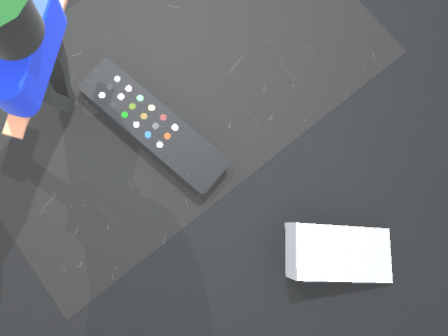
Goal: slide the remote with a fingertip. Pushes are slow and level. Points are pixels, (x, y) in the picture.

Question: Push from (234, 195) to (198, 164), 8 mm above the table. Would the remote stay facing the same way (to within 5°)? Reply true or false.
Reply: true
